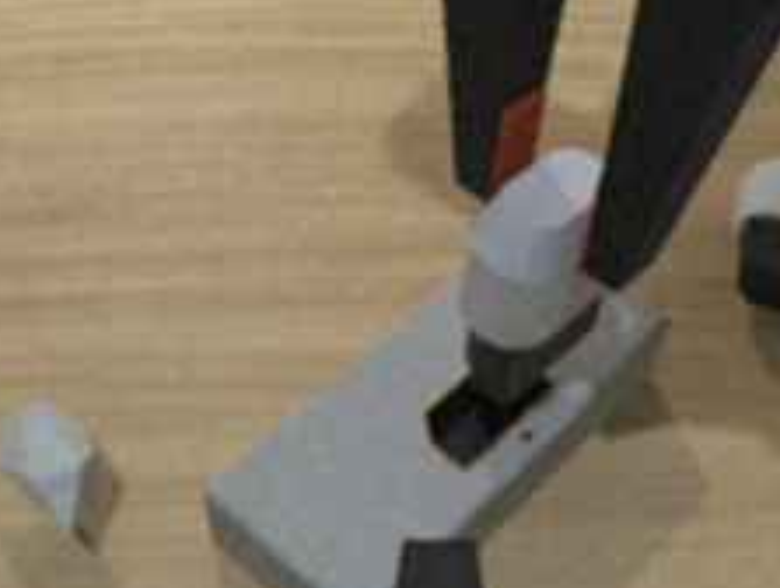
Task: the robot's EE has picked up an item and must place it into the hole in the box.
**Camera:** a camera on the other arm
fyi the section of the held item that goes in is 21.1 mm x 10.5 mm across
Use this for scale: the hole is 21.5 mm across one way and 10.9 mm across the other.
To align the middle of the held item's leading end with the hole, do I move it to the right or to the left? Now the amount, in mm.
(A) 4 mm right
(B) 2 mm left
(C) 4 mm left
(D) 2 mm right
C
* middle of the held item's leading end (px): (523, 347)
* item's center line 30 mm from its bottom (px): (554, 202)
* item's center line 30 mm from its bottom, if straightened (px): (554, 202)
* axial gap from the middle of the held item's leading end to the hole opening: 8 mm
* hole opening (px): (483, 404)
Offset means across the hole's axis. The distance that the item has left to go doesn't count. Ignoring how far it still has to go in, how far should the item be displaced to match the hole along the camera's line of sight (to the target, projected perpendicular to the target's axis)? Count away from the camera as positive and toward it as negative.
-6 mm
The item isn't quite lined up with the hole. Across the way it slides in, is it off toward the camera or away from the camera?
away
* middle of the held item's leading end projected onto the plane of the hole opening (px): (517, 377)
